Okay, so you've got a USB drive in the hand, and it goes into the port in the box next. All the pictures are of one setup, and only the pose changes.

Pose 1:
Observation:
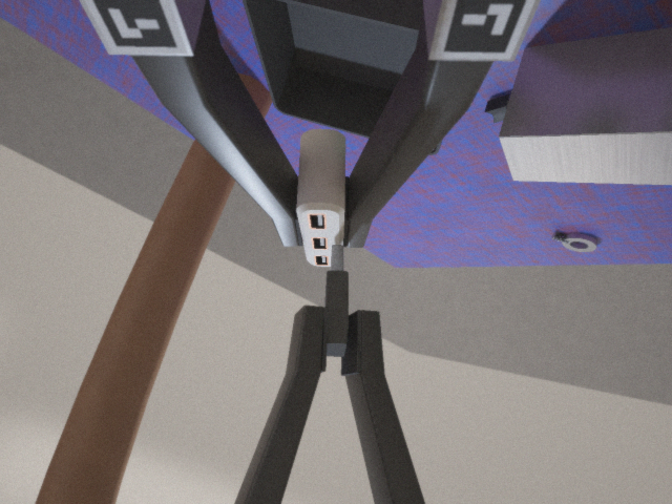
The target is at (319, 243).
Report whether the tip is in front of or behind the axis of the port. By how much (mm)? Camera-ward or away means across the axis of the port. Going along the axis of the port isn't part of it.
1 mm behind

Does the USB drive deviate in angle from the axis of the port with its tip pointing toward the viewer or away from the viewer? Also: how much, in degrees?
13° away

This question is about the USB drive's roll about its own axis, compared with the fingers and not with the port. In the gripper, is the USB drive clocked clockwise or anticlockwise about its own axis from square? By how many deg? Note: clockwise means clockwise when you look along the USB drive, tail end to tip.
13° anticlockwise

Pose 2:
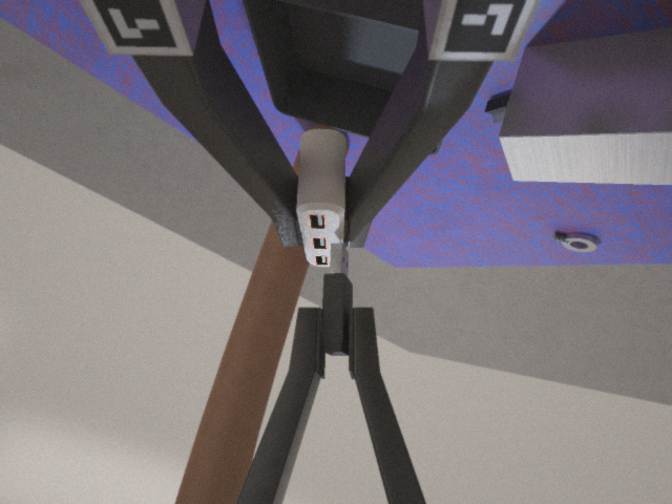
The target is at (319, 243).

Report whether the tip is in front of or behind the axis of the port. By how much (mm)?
4 mm in front

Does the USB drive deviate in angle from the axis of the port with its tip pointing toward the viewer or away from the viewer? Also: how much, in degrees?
0°

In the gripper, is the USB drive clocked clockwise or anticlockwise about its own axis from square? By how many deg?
8° anticlockwise

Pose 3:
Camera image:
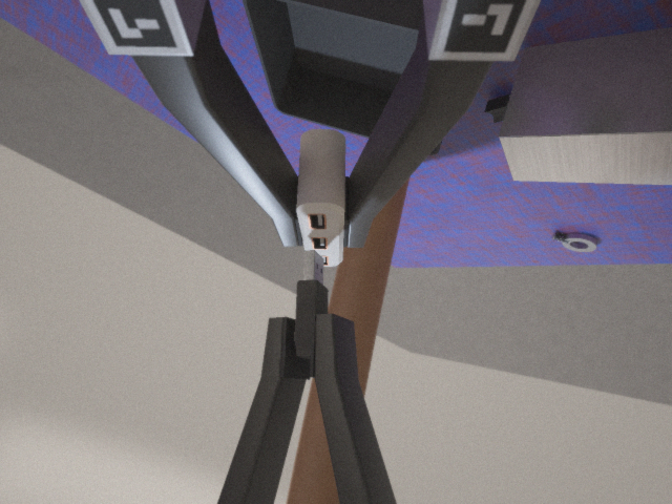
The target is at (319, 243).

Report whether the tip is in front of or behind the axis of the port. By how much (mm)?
2 mm behind

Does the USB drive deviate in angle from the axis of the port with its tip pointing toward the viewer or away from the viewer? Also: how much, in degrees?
1° toward

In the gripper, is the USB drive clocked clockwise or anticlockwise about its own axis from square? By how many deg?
11° clockwise

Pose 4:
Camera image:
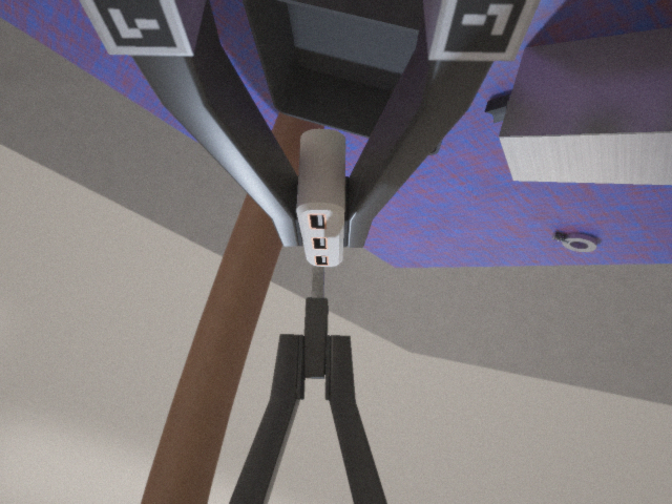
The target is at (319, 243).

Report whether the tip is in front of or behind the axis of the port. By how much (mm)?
0 mm

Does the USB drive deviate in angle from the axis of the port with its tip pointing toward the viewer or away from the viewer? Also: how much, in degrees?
0°

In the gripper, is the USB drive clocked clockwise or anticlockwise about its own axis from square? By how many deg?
0°

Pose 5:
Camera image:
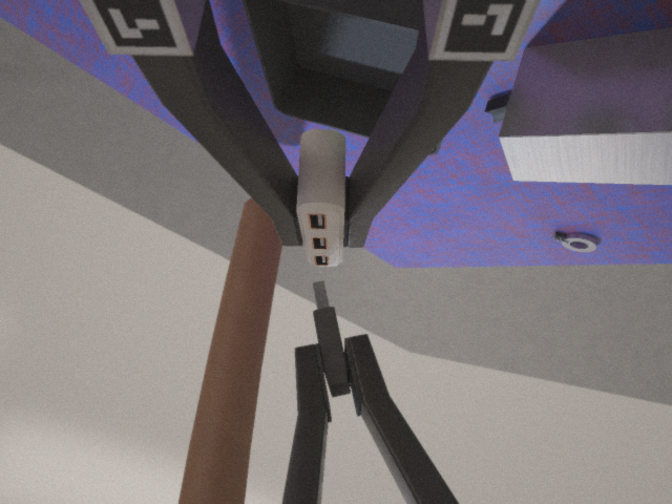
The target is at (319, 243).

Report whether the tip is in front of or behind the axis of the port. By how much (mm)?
3 mm behind

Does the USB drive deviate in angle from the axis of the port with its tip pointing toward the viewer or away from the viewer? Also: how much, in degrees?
16° away

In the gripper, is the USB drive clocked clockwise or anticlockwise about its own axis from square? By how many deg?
3° anticlockwise

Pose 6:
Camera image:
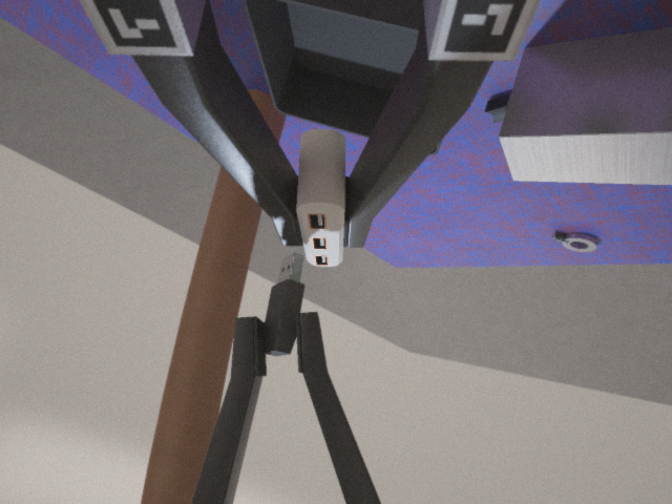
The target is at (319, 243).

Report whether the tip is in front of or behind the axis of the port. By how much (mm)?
10 mm behind

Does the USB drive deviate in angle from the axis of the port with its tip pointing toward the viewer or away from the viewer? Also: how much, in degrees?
2° away

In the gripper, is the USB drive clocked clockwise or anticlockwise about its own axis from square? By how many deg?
32° clockwise

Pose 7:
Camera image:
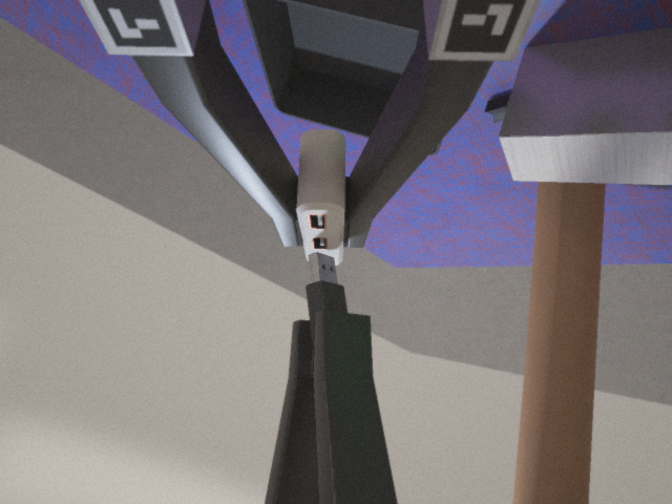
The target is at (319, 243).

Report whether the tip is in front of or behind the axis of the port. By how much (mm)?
5 mm behind

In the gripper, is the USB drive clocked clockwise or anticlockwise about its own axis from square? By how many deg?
30° clockwise

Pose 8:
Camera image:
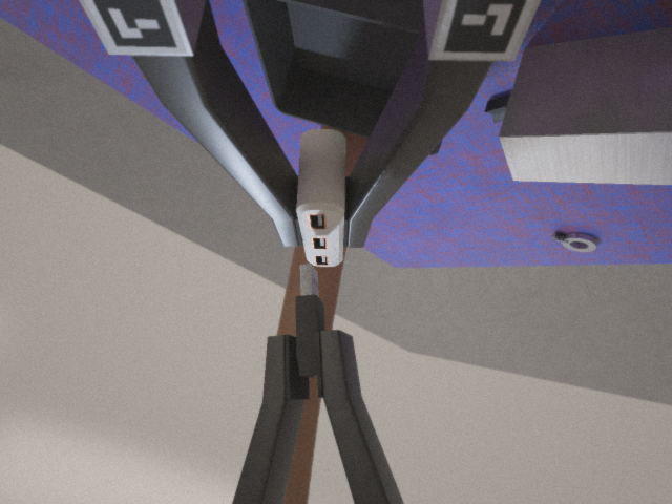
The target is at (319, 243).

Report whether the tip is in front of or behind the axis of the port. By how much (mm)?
2 mm in front

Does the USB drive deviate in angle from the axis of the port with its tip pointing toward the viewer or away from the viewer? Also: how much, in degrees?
0°

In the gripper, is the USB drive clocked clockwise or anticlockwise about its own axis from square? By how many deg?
9° clockwise
